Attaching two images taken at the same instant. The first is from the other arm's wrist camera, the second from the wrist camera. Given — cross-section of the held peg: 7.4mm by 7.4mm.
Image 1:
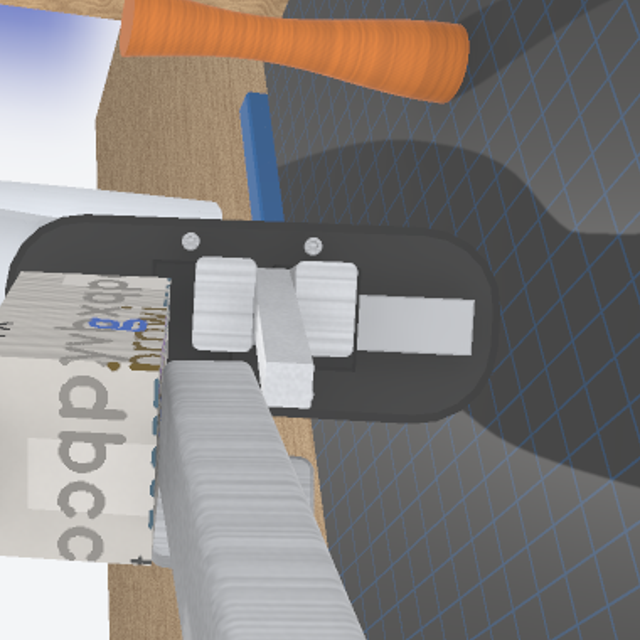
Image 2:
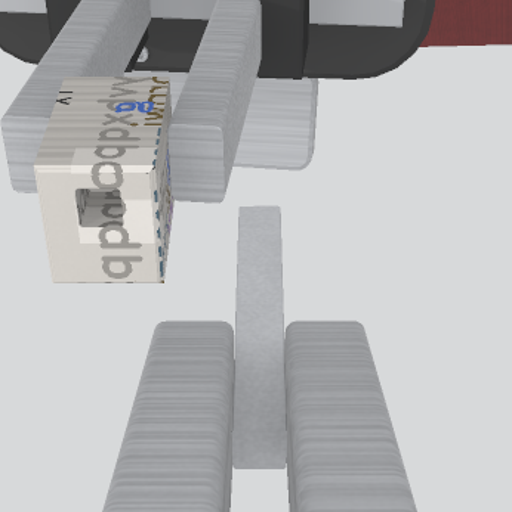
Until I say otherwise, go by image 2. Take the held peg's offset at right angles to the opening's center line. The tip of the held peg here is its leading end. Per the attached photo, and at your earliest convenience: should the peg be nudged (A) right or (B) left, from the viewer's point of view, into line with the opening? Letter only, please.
B
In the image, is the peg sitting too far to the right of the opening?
Yes
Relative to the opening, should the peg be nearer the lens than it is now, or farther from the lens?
Farther
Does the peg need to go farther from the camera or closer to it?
Farther from the camera, by 6 mm.
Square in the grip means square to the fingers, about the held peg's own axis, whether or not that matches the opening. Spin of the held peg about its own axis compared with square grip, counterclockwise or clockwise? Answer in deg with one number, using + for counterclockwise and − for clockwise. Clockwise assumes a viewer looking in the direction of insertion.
0
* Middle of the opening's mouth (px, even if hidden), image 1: [95, 385]
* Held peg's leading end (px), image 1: [288, 385]
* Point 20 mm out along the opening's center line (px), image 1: [106, 344]
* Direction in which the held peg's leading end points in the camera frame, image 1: [-0.10, 0.35, -0.93]
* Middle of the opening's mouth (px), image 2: [99, 208]
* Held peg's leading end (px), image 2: [259, 224]
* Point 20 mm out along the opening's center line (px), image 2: [85, 269]
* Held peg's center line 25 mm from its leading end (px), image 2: [259, 306]
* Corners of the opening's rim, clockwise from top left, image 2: [74, 189], [119, 188], [123, 227], [79, 227]
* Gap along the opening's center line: 7 mm
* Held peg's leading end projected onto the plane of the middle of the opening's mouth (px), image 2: [259, 203]
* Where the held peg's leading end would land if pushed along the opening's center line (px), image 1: [291, 401]
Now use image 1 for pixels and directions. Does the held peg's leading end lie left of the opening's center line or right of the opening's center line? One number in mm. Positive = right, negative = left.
30
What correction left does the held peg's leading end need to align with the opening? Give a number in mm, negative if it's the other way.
30
